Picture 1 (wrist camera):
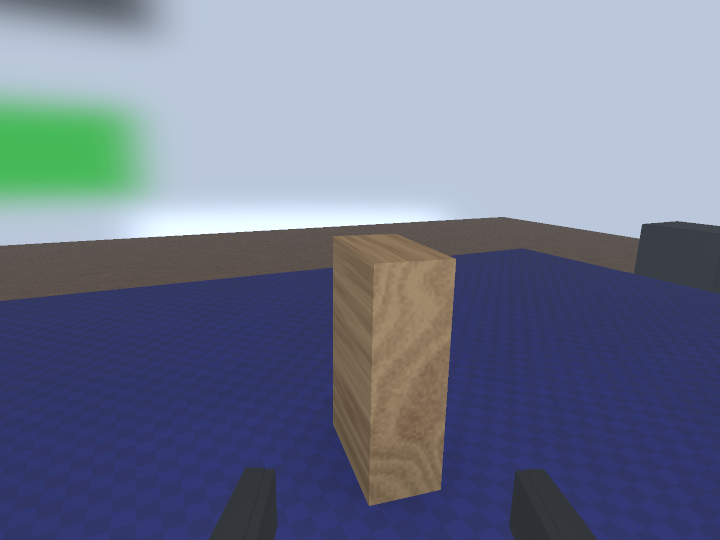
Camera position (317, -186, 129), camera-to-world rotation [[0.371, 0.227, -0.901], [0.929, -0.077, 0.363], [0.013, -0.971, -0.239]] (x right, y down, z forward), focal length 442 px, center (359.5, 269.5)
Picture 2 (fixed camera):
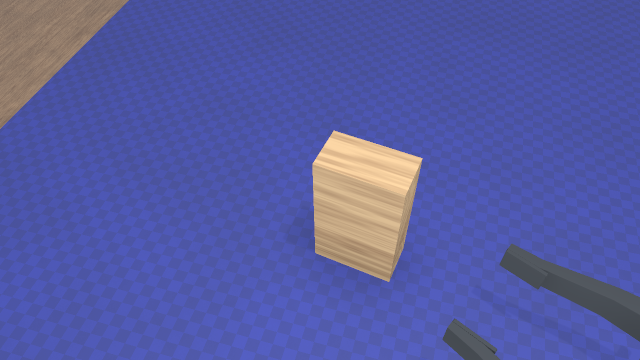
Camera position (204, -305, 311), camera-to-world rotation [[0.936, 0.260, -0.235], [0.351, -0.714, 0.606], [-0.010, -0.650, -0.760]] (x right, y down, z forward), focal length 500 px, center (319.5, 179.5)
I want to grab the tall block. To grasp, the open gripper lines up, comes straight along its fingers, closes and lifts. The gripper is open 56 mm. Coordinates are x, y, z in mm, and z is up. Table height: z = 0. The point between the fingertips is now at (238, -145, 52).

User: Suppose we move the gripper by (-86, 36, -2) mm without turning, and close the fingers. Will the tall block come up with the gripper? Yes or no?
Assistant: Yes

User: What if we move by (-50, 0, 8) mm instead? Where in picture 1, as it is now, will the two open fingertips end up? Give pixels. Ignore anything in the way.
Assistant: (245, 372) and (412, 373)

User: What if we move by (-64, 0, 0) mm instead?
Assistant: (241, 376) and (393, 378)

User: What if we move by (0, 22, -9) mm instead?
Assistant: (362, 503) and (576, 504)

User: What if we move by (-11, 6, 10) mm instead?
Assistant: (287, 428) and (502, 429)

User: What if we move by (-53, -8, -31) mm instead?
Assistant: (226, 474) and (383, 475)

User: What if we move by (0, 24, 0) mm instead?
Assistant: (368, 472) and (584, 474)

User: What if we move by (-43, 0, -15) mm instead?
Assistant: (252, 447) and (420, 448)

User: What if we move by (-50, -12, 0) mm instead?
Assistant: (209, 401) and (378, 402)
